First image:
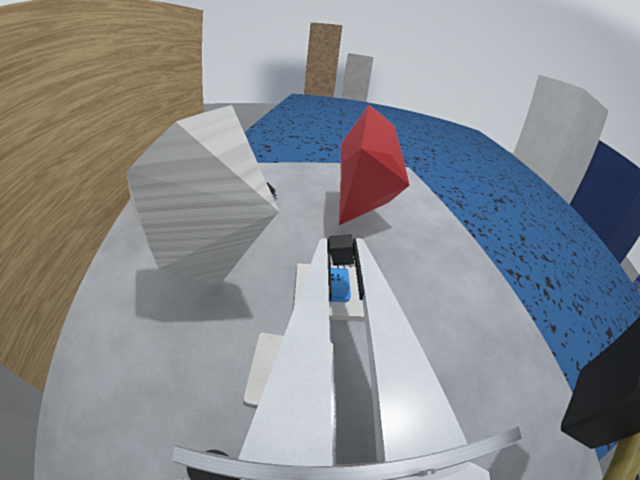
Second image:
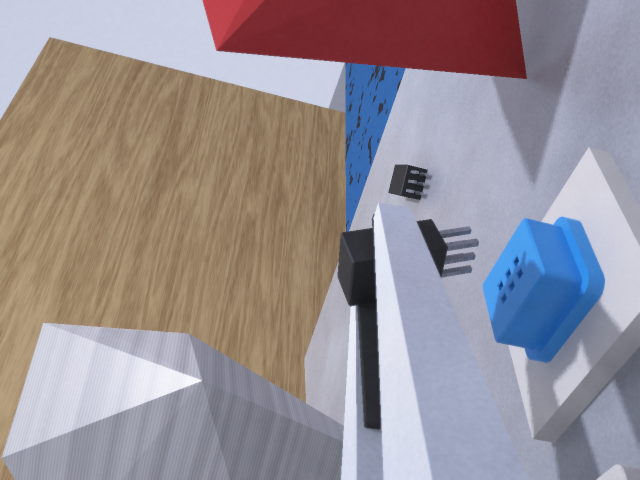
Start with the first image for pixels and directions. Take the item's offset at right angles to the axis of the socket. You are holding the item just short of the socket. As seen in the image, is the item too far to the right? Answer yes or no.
Yes
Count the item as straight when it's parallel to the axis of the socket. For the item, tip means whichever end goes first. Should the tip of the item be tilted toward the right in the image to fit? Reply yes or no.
no
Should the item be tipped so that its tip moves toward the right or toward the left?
Its tip should move toward the left.
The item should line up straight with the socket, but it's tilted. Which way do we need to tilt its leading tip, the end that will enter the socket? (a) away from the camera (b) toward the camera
b
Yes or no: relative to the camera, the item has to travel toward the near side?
Yes
